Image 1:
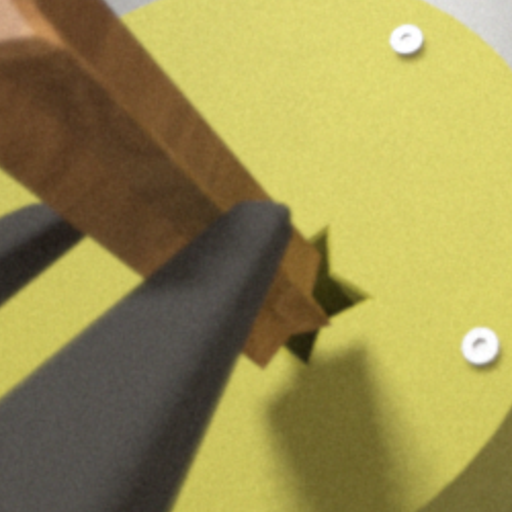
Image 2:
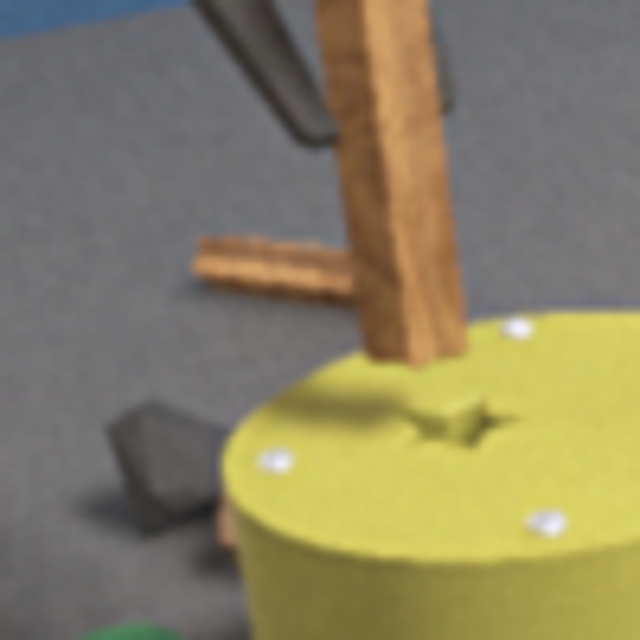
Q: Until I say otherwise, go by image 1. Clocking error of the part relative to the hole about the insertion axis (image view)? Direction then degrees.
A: CW 18 deg
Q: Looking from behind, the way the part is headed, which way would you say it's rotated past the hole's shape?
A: Clockwise.
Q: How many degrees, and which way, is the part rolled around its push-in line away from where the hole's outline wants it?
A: 18° clockwise.
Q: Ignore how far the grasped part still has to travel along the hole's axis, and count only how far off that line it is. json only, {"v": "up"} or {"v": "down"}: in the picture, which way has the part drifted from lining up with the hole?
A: {"v": "down"}
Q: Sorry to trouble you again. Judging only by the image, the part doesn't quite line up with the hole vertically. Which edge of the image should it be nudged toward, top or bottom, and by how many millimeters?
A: Top, 4.6 mm
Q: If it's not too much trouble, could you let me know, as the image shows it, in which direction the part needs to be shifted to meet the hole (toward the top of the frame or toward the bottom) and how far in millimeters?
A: Toward the top of the frame, 4.6 mm
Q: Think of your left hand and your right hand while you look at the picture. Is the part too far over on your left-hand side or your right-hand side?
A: It's too far over on the right-hand side.
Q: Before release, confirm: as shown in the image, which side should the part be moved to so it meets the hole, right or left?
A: Left
